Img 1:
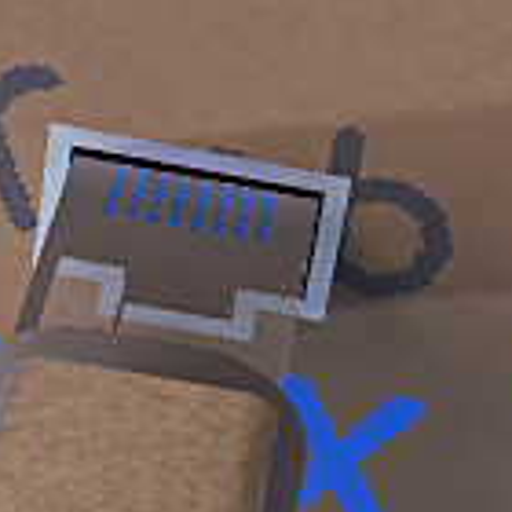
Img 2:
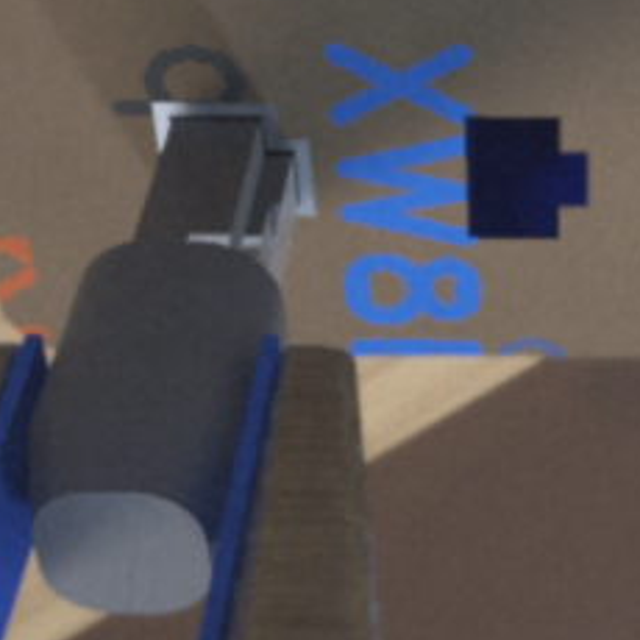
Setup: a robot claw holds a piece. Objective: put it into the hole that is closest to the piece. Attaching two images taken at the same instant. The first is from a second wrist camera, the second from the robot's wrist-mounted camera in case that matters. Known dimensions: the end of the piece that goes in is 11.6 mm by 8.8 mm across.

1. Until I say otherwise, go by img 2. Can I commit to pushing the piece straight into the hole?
Yes. It's lined up and straight, so guide it straight in.
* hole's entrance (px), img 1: (190, 223)
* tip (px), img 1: (189, 227)
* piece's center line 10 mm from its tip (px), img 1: (150, 368)
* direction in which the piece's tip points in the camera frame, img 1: [-0.01, -0.56, 0.83]
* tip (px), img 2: (224, 178)
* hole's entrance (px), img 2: (223, 176)
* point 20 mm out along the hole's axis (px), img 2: (173, 366)
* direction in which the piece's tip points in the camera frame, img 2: [-0.01, -0.56, 0.83]
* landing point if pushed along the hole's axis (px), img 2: (224, 176)
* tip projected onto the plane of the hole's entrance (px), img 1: (190, 225)
